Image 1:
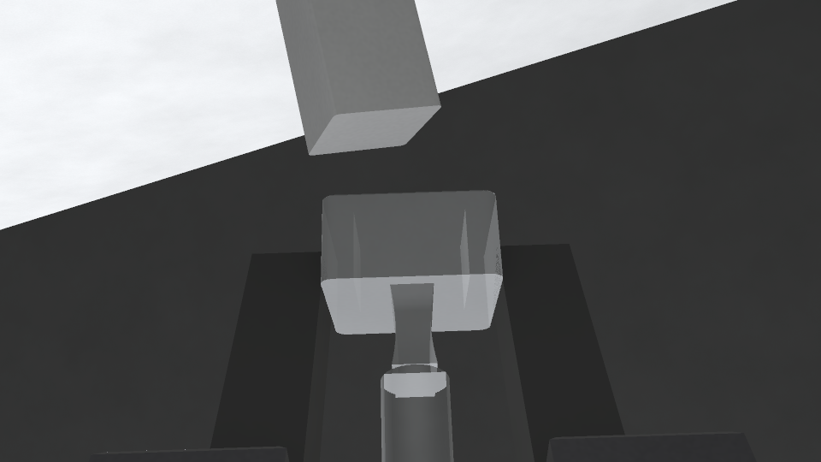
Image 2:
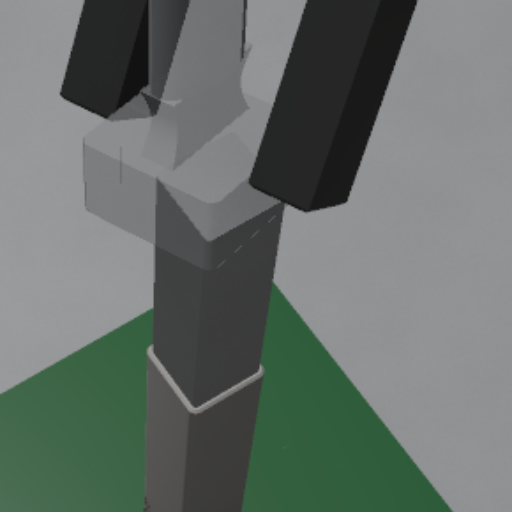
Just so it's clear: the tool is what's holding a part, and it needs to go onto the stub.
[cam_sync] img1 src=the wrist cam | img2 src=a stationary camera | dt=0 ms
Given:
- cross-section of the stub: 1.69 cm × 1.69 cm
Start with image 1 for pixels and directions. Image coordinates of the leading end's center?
[409, 228]

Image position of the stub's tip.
[372, 131]

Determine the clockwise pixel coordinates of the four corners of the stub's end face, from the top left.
[334, 114], [443, 104], [404, 145], [307, 155]

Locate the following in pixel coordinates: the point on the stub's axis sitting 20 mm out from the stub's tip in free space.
[402, 257]

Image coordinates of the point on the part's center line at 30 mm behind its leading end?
[415, 409]

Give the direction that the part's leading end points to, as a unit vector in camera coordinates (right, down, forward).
[-0.03, -0.91, 0.42]

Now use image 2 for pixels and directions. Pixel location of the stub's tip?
[221, 185]

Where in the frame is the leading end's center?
[193, 199]

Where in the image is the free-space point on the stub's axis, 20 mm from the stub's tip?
[227, 117]

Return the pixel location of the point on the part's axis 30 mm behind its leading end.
[198, 43]

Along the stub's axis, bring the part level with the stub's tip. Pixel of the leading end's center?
[190, 243]

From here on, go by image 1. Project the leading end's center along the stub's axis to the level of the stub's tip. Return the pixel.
[391, 151]

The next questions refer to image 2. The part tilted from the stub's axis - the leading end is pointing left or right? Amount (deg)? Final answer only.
Right, 2°

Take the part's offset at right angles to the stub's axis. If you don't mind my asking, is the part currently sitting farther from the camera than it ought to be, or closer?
closer

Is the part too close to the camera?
Yes.

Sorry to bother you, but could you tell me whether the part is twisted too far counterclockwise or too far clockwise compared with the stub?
Counterclockwise

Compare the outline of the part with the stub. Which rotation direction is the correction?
Clockwise

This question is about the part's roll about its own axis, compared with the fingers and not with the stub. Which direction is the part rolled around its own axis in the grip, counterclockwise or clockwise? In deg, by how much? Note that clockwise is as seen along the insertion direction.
0°

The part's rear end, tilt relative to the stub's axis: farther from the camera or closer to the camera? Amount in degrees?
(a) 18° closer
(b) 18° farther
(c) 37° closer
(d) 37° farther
b

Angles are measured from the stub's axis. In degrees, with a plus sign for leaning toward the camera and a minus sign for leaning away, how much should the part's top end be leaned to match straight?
+18°
